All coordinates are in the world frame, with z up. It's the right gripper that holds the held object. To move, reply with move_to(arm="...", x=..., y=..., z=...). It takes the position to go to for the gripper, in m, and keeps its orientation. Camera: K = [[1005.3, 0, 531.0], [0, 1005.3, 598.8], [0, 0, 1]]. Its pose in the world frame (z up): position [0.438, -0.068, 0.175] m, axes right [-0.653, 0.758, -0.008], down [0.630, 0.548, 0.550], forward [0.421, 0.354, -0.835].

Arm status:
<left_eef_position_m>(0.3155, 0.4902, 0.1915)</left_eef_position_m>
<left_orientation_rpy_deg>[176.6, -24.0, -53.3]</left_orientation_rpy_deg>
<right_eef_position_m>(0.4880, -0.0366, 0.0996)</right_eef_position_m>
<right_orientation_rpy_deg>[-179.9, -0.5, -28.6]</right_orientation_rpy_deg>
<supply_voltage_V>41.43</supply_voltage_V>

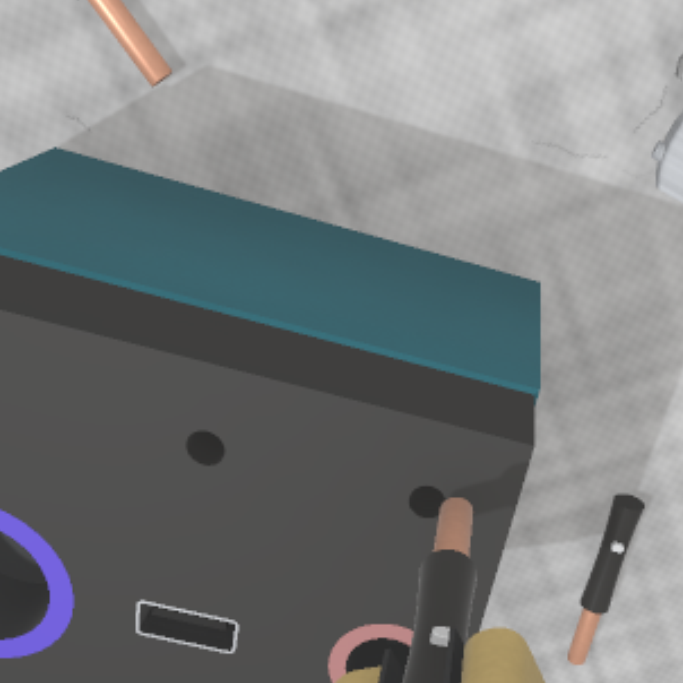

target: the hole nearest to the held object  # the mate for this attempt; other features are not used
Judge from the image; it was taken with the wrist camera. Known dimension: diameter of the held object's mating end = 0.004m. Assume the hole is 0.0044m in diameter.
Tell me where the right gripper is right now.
(0.4880, -0.0366, 0.0996)
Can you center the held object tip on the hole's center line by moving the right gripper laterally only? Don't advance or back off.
move_to(arm="right", x=0.4902, y=-0.0395, z=0.0996)
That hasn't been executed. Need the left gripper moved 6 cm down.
move_to(arm="left", x=0.3155, y=0.4902, z=0.1315)
